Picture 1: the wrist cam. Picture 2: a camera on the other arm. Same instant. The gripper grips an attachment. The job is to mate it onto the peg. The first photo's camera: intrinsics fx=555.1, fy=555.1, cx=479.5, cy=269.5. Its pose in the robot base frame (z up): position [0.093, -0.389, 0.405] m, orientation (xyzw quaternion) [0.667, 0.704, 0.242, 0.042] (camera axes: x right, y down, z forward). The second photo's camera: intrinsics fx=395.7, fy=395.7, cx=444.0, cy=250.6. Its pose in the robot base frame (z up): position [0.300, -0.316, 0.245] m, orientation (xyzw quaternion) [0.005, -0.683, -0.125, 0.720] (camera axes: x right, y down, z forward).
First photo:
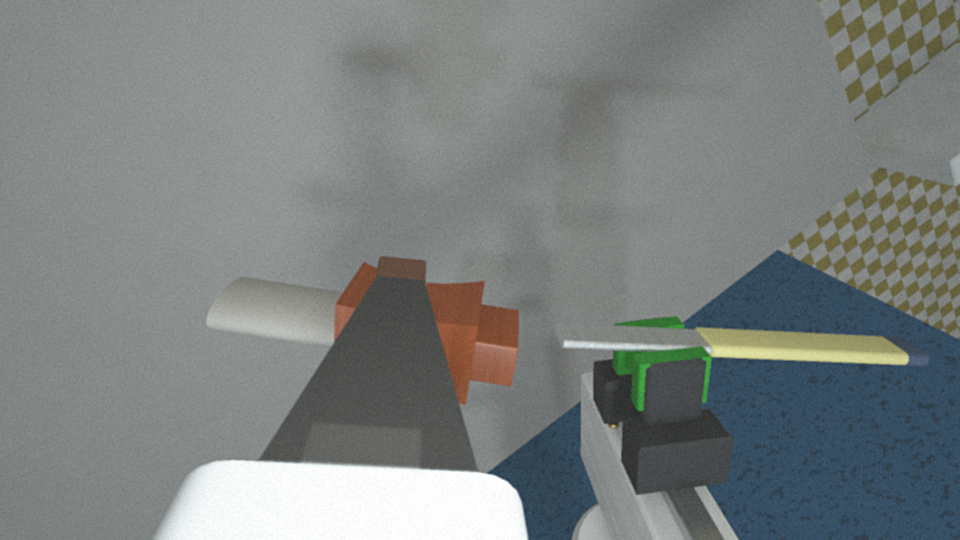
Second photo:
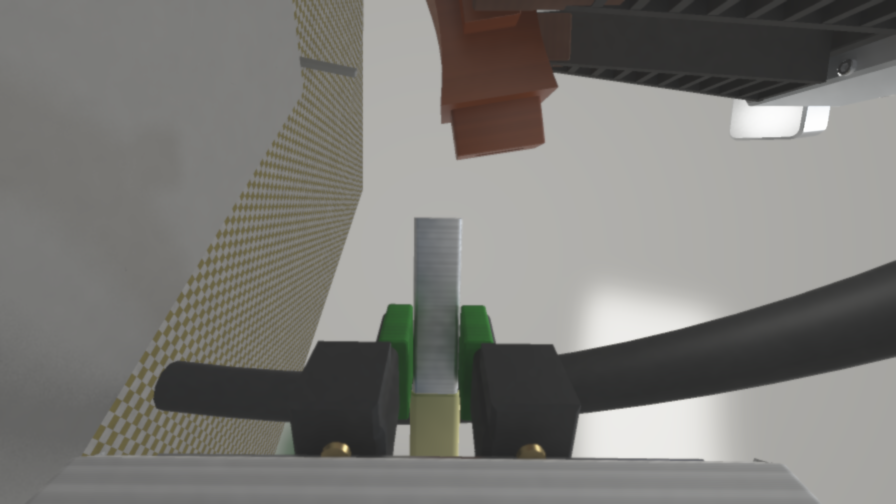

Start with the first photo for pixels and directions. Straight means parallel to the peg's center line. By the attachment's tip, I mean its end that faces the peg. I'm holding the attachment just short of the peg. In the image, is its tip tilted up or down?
Down
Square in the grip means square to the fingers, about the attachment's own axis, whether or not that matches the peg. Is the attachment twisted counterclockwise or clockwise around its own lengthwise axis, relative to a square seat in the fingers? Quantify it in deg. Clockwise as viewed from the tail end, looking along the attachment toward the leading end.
0°
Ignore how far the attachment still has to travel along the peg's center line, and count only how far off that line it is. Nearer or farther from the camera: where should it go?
farther
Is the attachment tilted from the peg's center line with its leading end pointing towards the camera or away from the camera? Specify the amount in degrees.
Towards, 8°
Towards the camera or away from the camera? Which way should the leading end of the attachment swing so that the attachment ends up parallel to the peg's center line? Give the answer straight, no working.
Away
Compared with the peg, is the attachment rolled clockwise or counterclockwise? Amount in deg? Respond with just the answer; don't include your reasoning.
Clockwise, 1°
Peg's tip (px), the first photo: (559, 335)
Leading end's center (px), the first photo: (515, 346)
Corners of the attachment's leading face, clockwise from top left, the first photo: (519, 308), (518, 348), (510, 388), (512, 344)
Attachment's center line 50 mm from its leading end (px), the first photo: (359, 322)
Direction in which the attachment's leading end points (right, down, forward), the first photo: [0.99, 0.15, -0.01]
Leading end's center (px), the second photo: (498, 152)
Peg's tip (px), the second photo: (438, 217)
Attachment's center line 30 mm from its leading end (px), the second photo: (484, 44)
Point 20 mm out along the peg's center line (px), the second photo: (439, 146)
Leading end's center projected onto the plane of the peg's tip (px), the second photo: (495, 217)
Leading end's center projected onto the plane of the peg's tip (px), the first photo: (573, 349)
